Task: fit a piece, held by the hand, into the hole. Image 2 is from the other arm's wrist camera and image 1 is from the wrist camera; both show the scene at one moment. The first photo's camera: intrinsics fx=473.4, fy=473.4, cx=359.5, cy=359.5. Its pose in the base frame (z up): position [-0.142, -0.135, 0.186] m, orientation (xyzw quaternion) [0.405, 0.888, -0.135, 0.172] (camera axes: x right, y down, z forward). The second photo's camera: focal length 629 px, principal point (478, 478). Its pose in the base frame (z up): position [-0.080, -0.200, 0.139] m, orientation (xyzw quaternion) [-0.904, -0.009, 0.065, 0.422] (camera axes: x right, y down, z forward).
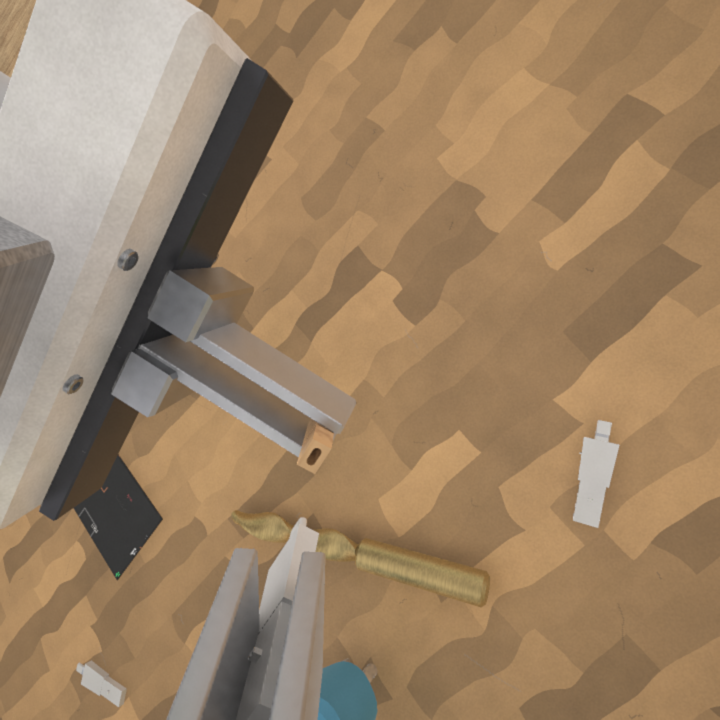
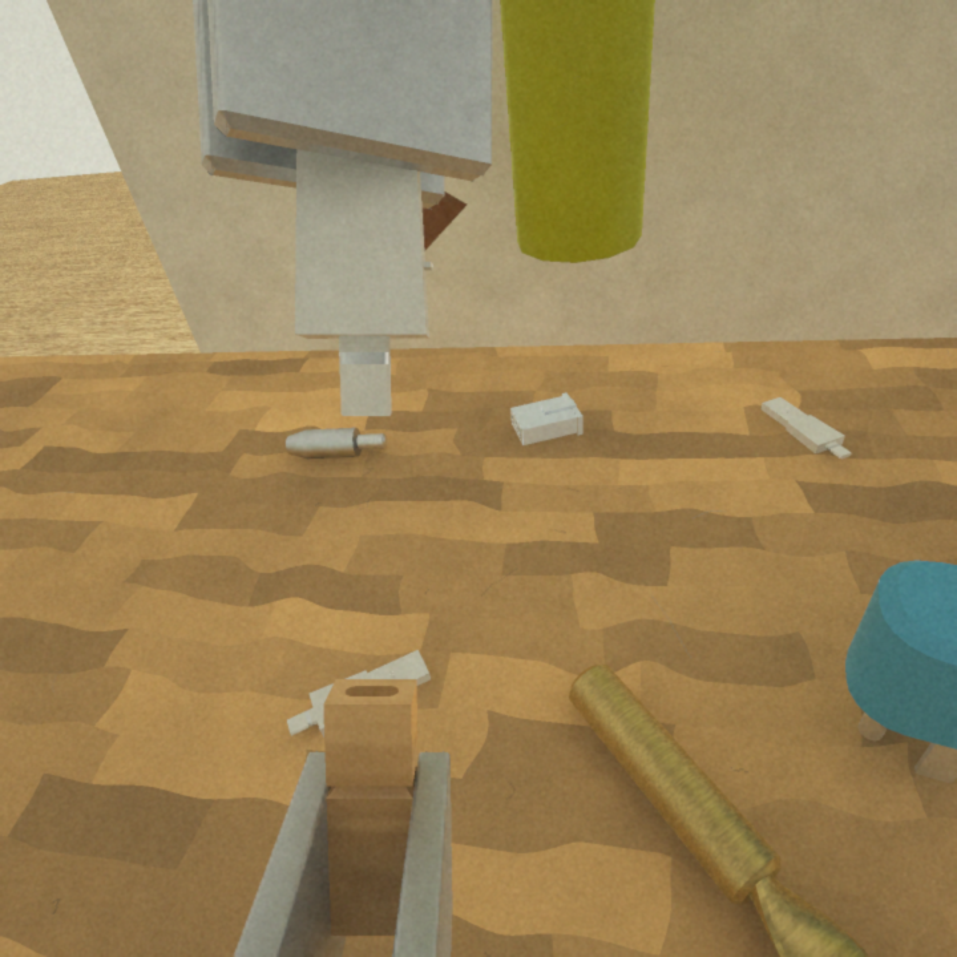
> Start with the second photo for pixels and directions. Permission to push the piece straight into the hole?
Yes. It's lined up and straight, so slide it straight in.
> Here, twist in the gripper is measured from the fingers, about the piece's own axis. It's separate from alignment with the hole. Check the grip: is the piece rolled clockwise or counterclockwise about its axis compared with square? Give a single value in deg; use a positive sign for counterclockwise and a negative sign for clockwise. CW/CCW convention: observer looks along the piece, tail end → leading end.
-29
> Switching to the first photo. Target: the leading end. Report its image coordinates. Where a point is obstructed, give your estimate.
(299, 526)
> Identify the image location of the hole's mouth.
(313, 456)
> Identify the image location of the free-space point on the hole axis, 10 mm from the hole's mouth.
(308, 480)
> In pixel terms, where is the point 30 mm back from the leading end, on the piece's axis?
(264, 684)
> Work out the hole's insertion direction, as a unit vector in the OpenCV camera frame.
[0.02, -0.30, 0.95]
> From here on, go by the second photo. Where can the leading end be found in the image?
(366, 415)
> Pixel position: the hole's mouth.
(371, 691)
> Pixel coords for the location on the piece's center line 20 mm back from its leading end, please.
(360, 173)
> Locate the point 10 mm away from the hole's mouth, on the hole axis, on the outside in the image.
(369, 585)
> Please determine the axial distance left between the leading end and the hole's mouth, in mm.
25.2 mm
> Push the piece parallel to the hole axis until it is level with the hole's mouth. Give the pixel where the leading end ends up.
(372, 690)
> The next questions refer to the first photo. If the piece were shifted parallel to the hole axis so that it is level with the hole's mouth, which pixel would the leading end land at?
(314, 457)
